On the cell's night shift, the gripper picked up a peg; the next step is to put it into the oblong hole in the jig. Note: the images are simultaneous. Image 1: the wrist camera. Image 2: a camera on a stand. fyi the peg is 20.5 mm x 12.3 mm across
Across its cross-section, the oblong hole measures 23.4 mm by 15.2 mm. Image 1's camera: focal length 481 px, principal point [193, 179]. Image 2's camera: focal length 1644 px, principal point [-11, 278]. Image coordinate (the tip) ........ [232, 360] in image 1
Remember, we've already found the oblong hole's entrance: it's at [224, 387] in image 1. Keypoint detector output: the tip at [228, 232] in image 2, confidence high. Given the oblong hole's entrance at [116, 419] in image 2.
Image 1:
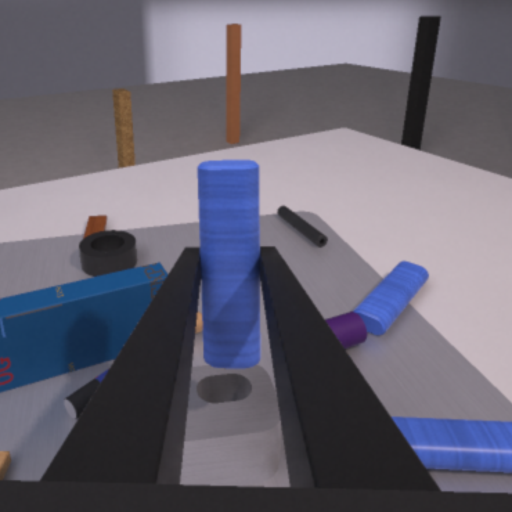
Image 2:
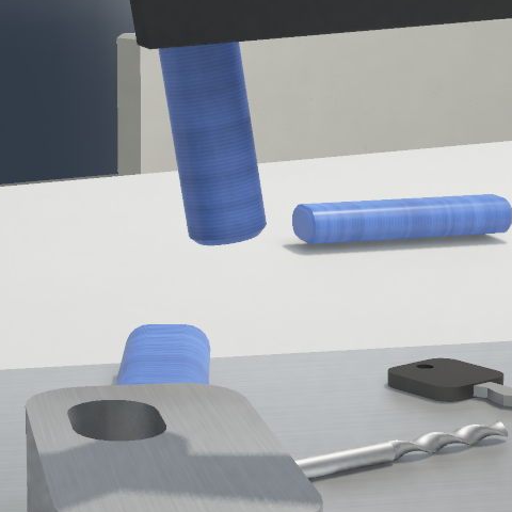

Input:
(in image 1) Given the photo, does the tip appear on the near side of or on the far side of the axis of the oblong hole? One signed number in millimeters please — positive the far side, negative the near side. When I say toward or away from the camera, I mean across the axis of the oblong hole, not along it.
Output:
-18.0

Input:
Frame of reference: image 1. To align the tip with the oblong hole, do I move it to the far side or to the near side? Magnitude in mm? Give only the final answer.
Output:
Far side, 18.0 mm

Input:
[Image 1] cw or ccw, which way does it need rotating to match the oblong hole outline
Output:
ccw

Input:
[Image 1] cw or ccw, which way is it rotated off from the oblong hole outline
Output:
cw

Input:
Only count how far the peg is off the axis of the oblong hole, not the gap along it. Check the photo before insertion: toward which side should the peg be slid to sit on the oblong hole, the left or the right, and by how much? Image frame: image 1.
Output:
The left, 3.0 mm

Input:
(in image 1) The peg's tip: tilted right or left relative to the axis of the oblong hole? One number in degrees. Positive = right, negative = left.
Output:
2

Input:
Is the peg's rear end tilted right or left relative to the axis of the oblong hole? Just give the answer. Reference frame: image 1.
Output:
Left

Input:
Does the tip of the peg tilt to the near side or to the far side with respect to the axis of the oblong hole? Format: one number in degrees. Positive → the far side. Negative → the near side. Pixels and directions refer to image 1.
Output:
-9

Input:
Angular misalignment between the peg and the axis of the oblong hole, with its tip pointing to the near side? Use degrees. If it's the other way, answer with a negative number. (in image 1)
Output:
9

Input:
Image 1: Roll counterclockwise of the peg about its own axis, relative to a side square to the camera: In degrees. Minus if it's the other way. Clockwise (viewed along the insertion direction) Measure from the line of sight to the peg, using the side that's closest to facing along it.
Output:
0
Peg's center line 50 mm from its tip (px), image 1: [229, 228]
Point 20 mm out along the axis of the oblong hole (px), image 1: [224, 349]
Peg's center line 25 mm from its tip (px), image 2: [204, 77]
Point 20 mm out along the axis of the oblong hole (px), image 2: [115, 300]
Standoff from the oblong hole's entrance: 30.6 mm
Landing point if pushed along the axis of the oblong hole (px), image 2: [227, 416]
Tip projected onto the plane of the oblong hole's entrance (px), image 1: [231, 423]

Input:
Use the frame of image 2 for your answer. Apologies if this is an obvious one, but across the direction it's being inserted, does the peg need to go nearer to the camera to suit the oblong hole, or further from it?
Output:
nearer
